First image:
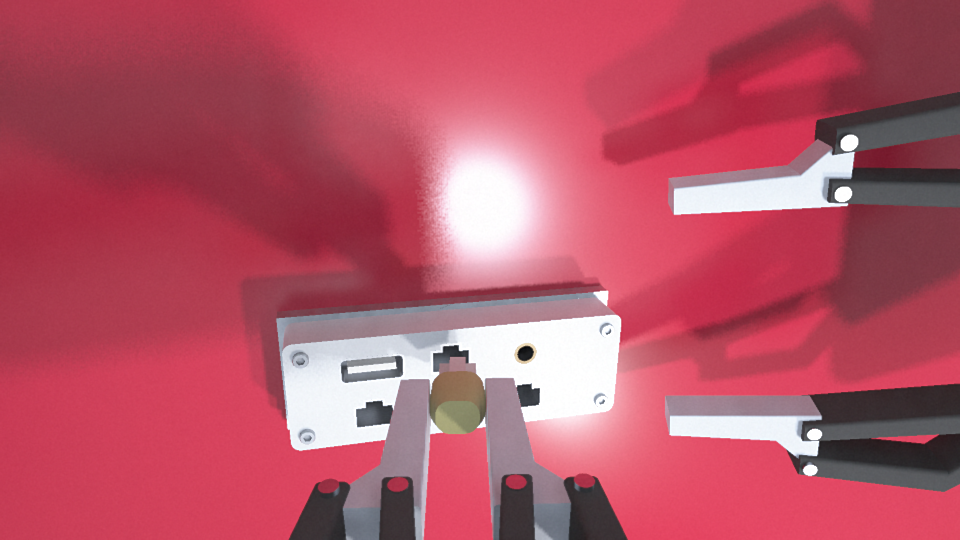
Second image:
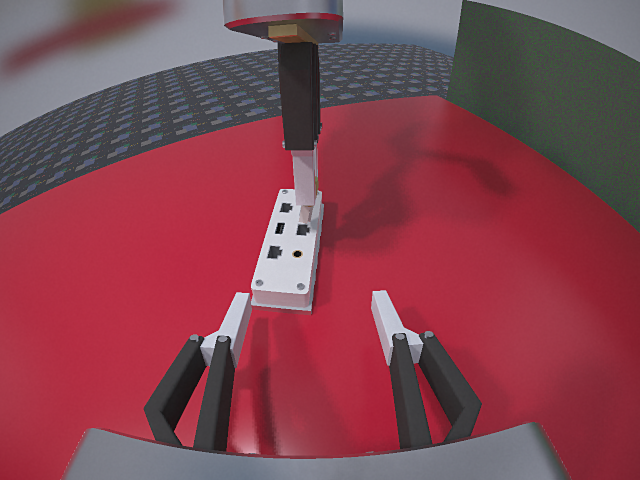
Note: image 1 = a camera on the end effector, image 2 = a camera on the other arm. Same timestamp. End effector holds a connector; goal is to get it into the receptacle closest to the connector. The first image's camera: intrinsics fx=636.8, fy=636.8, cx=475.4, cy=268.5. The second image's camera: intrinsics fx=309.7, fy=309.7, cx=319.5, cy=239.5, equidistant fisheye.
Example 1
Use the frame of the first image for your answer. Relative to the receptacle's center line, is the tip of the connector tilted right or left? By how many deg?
right, 8 degrees

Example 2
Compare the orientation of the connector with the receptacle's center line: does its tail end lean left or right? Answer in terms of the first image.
left

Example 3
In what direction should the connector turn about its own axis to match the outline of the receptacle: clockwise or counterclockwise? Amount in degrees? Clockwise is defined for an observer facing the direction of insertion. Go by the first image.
0 degrees

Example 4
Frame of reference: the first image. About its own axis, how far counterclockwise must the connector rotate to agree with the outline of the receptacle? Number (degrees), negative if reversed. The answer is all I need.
0

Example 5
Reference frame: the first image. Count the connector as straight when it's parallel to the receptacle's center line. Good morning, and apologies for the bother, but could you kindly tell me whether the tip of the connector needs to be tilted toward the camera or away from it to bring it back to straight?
Toward

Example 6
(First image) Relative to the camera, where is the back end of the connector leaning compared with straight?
Toward the camera

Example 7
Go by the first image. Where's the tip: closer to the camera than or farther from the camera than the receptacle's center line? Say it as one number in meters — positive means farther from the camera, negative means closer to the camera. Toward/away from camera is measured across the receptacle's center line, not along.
-0.001
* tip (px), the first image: [457, 372]
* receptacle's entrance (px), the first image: [451, 361]
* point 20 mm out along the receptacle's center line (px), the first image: [463, 390]
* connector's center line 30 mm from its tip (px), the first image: [457, 410]
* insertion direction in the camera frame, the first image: [-0.23, -0.33, 0.91]
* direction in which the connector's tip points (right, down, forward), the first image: [-0.03, -0.19, 0.98]
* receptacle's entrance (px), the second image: [302, 229]
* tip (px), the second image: [303, 219]
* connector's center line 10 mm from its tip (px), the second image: [305, 207]
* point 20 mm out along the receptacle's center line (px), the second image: [301, 210]
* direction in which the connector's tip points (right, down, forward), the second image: [-0.19, 0.82, 0.54]
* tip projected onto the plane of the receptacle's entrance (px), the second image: [304, 229]
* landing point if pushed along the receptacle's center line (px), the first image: [451, 356]

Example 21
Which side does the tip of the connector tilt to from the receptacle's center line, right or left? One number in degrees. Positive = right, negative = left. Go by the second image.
-11

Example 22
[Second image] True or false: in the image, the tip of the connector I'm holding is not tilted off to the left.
False
